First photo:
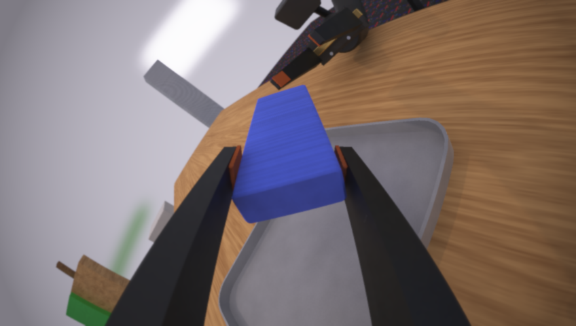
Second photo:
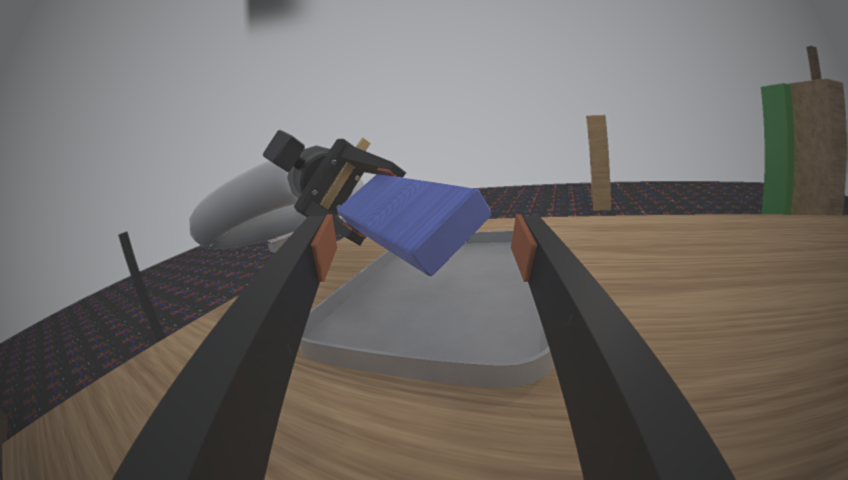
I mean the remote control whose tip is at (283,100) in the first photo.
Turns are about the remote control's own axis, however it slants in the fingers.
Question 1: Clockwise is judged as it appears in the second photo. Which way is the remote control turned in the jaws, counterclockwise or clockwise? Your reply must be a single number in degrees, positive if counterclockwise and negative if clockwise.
-17

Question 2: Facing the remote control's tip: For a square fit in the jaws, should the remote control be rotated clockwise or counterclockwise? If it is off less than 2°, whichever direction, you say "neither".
Counterclockwise

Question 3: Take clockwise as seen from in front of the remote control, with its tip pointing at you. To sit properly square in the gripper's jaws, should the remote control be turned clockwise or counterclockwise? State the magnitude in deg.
17° counterclockwise
